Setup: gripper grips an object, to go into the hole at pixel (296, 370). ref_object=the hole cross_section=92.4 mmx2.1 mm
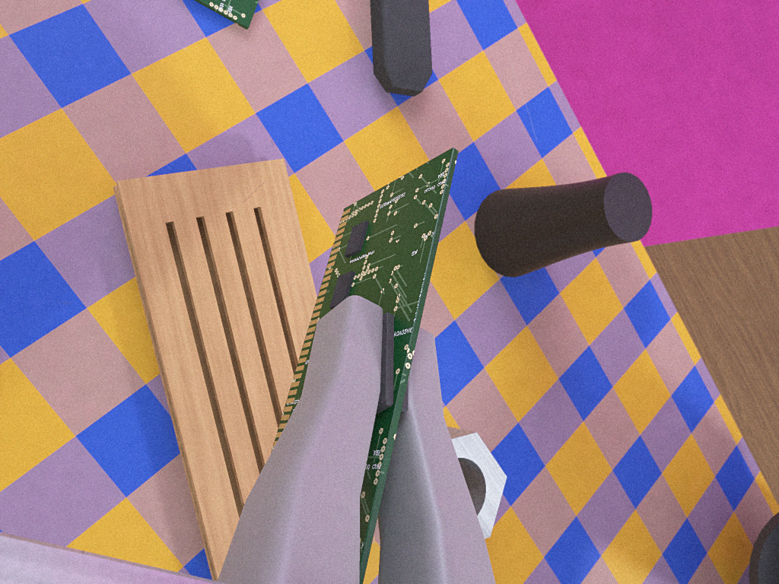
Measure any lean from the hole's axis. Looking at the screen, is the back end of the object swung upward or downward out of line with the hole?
upward
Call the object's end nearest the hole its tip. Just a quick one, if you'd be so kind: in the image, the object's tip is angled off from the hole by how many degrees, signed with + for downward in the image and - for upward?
+10°
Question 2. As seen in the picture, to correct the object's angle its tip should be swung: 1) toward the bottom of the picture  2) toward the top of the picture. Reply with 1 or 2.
2
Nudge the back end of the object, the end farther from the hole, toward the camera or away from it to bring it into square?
Toward the camera
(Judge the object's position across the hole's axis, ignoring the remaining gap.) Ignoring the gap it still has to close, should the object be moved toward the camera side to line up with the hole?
No
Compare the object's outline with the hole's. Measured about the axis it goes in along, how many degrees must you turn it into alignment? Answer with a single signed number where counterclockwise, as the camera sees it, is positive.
+37 degrees
